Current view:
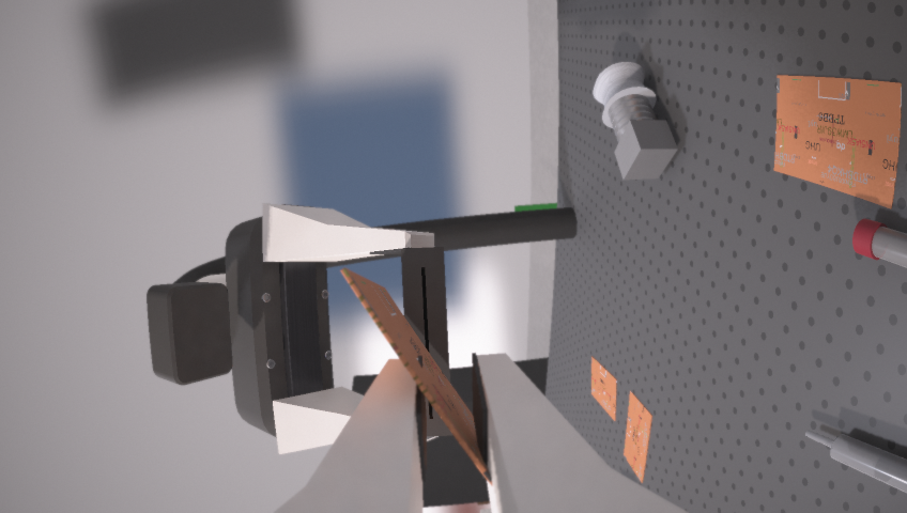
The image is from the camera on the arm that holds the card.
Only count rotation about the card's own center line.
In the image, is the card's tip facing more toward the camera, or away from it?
Away
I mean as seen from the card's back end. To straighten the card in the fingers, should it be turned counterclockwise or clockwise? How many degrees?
31° clockwise
